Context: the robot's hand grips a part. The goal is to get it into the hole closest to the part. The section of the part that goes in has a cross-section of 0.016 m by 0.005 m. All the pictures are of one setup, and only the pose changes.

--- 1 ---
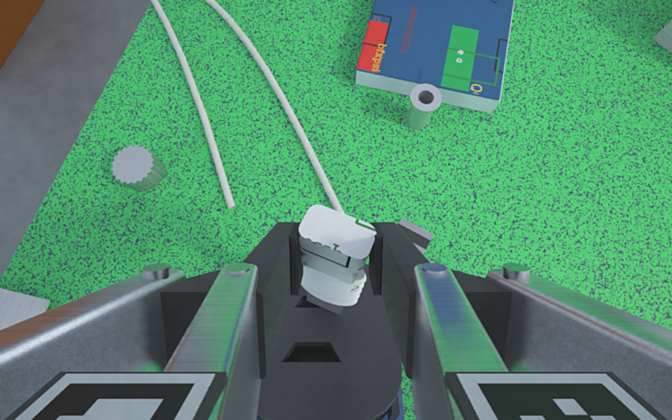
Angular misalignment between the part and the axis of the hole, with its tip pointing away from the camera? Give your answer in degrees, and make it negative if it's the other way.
+9

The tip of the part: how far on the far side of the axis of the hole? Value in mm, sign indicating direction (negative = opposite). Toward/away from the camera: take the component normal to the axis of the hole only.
-2

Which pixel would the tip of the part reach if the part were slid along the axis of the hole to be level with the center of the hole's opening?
(325, 304)

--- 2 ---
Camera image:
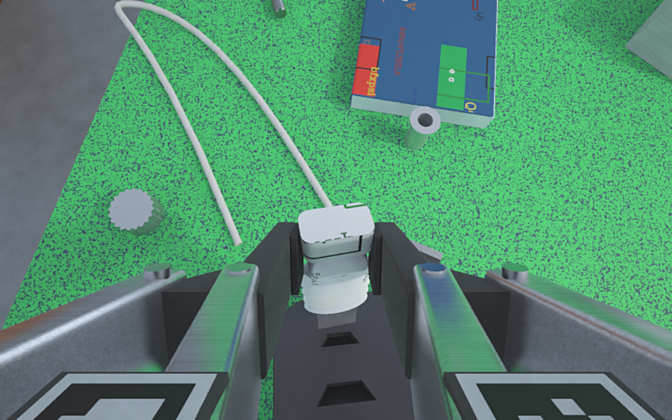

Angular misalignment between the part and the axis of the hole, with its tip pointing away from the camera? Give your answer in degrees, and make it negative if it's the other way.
0

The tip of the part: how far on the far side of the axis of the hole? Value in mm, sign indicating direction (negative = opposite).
+4

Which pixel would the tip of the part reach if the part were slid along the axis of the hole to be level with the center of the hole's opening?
(336, 329)
